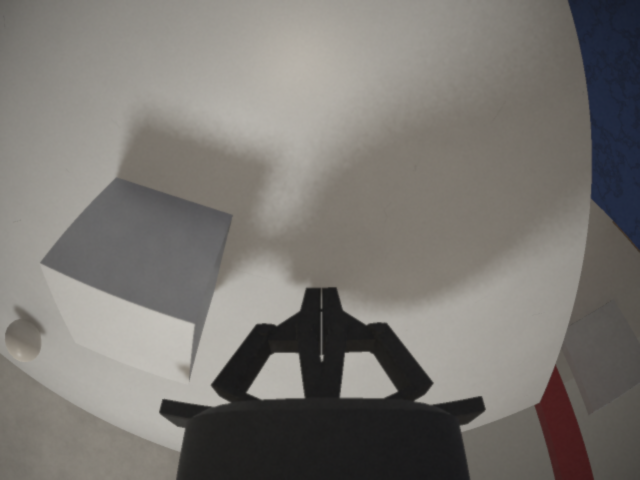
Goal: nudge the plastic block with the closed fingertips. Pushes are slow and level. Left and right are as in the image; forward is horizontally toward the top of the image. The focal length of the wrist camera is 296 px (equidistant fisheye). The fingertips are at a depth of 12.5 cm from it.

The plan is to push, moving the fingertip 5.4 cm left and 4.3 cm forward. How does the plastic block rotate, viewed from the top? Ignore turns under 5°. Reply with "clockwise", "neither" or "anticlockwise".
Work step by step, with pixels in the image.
The push goes from [321, 294] to [171, 212].
In the image, it goes mostly left.
The center of mass is at [144, 282]. Projected to the push's height, it's at [163, 247].
The push's line passes above the center of mass.
Pushing left, above the center of mass, turns it counterclockwise.
Answer: anticlockwise

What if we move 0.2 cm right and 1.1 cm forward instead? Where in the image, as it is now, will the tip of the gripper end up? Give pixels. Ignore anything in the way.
[326, 276]

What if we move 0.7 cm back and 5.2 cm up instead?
[322, 420]
